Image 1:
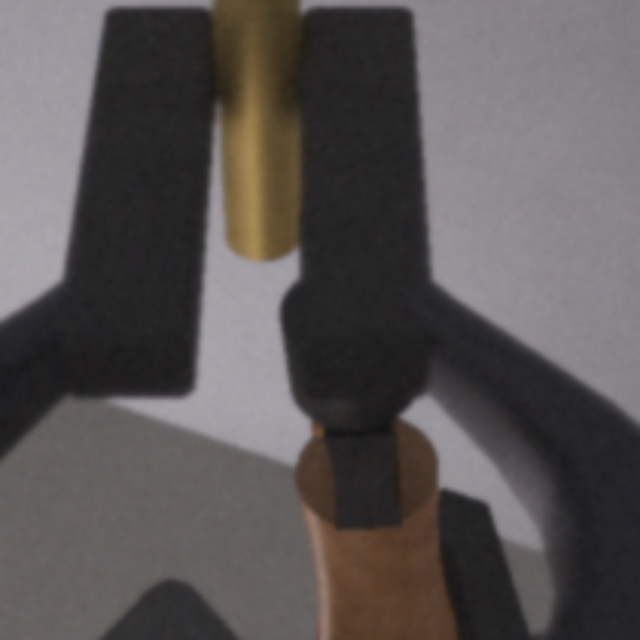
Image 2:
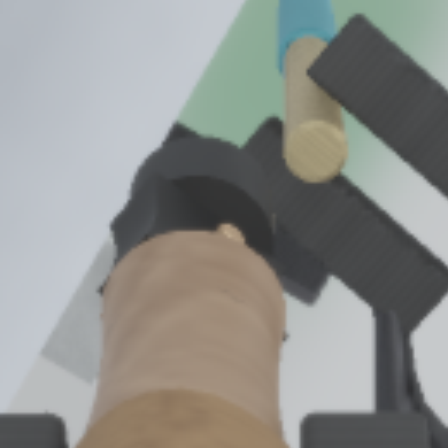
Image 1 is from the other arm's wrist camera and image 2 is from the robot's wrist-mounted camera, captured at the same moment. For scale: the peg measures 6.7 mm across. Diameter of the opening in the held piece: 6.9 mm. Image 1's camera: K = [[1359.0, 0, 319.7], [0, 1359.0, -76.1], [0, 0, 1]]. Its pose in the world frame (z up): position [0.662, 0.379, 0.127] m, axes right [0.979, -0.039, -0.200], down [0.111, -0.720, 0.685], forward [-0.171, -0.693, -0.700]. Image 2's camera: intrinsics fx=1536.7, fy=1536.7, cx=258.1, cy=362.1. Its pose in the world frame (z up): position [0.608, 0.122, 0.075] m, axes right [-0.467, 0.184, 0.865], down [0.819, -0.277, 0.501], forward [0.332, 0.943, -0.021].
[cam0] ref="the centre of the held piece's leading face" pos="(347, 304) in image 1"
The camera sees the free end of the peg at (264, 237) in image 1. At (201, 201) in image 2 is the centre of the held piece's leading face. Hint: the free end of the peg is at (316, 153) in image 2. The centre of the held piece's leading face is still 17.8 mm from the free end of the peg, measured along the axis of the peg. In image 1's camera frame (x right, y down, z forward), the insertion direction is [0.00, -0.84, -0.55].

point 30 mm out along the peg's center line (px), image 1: (271, 459)
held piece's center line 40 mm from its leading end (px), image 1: (380, 582)
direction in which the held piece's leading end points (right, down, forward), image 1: [-0.10, -0.89, -0.45]
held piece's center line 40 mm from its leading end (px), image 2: (185, 431)
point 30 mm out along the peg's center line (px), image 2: (322, 237)
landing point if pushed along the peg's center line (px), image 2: (209, 155)
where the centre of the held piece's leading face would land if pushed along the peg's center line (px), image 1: (349, 168)
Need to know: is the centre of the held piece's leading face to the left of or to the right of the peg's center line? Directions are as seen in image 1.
right
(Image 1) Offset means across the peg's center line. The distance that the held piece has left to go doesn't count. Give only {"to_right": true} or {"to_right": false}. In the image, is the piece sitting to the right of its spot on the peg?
{"to_right": true}
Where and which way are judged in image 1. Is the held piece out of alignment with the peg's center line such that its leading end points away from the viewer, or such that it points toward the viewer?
away
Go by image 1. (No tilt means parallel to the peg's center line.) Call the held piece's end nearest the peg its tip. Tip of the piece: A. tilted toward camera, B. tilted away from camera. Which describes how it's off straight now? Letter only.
B
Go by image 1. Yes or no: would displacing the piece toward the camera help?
Yes
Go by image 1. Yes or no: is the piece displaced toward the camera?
No
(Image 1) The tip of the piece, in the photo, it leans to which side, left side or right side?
left
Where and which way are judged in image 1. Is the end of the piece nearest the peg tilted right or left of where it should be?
left
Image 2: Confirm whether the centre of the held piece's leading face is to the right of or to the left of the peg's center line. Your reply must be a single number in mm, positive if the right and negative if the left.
-11.2
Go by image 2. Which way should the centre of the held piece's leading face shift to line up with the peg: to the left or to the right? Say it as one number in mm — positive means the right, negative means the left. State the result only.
11.2
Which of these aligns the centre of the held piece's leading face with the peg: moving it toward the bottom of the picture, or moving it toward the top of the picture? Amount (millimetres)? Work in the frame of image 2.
up, 0.3 mm
